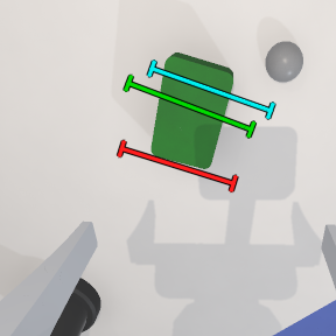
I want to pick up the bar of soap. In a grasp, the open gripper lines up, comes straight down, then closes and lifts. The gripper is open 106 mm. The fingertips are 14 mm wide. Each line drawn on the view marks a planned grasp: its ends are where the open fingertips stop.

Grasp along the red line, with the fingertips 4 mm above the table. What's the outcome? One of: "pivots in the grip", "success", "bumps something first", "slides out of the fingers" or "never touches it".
never touches it
